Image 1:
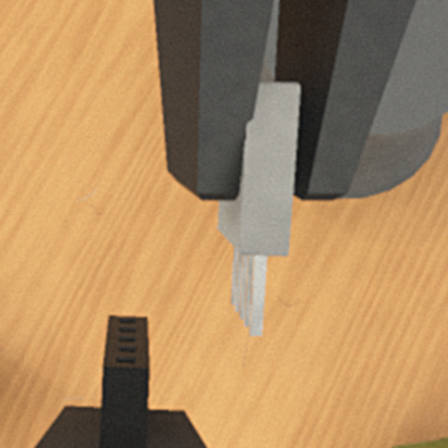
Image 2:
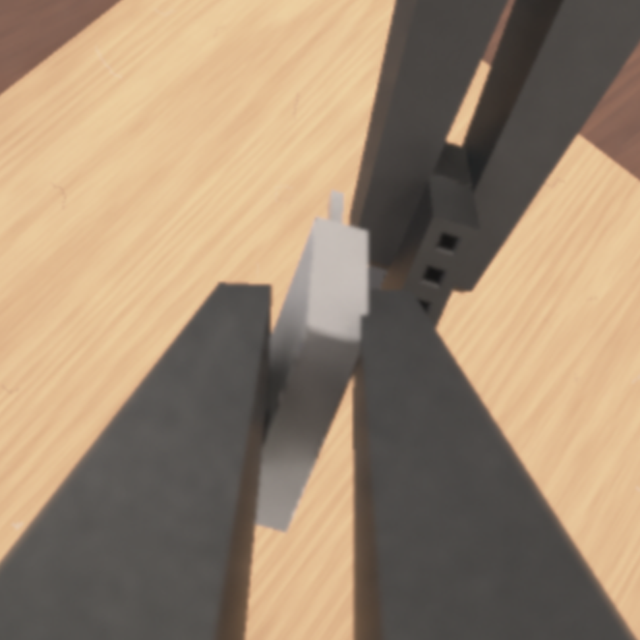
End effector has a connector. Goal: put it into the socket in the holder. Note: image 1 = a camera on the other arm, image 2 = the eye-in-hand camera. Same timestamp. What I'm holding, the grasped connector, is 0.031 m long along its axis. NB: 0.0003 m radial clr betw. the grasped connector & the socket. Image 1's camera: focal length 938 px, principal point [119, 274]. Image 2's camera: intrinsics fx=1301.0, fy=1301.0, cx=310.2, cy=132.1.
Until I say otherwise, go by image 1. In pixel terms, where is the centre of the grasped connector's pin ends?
[244, 318]

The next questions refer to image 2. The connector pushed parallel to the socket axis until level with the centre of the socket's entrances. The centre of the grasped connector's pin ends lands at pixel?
[311, 244]

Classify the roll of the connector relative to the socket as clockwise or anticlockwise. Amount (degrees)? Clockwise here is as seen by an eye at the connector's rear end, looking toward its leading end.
anticlockwise, 1°

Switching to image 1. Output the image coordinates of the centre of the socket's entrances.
[127, 339]

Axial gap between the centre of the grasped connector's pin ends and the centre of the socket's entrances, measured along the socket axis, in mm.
4.9 mm

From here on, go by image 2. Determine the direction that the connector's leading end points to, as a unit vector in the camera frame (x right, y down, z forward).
[0.04, -0.46, 0.89]

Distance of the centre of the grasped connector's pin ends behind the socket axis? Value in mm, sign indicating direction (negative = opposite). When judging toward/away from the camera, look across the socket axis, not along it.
-9.7

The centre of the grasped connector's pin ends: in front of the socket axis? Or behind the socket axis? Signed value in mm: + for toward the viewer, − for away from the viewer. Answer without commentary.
9.7

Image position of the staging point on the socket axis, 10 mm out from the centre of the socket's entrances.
[423, 353]

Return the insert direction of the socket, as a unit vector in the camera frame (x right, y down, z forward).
[0.03, -0.42, 0.91]

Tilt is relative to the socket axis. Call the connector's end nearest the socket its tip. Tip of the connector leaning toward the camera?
Yes

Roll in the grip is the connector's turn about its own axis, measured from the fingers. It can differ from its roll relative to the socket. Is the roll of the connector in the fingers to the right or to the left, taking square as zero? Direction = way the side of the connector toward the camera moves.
right

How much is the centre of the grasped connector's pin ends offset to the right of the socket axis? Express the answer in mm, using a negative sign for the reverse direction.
-13.5

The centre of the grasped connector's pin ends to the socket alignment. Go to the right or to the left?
right

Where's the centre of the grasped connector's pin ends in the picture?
[310, 264]

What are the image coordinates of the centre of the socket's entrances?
[419, 308]

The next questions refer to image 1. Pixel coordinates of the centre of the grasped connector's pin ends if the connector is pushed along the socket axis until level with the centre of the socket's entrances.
[242, 352]

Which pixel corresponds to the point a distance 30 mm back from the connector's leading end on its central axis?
[258, 97]

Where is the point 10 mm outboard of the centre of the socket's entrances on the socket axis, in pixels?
[129, 271]

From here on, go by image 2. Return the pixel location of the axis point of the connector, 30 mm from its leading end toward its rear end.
[297, 426]

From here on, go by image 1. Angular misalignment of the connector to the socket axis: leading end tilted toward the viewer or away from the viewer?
toward

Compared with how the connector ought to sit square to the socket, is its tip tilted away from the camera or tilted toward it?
Toward it
